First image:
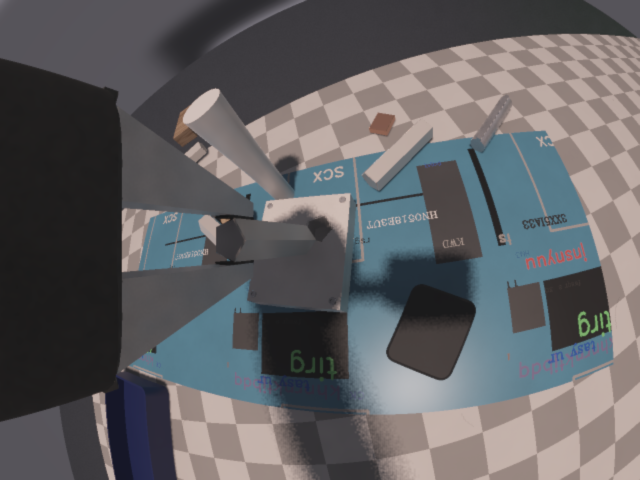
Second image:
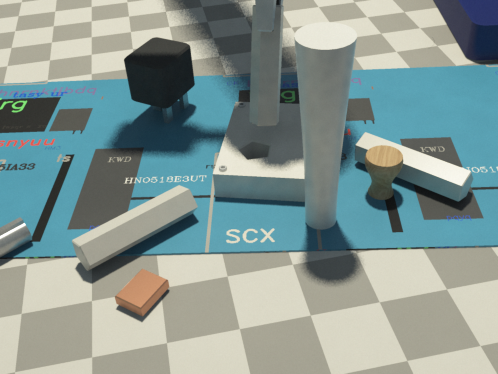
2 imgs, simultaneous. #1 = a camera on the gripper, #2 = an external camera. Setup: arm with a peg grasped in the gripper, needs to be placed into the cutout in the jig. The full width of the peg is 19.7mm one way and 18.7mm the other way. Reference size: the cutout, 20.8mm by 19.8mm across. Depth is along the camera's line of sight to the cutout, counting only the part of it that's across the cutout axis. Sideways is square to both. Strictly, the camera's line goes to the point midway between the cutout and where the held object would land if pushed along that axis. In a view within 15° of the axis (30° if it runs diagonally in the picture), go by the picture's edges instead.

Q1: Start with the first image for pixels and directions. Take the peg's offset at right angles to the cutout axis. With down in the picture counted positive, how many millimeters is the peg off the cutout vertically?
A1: 14 mm
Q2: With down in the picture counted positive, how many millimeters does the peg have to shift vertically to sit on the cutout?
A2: -14 mm
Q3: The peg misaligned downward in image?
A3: Yes
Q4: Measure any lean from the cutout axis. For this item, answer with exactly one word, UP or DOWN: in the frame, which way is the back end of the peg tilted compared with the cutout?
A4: DOWN
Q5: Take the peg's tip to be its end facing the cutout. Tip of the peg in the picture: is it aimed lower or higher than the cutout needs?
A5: higher
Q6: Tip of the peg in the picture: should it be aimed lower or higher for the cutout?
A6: lower
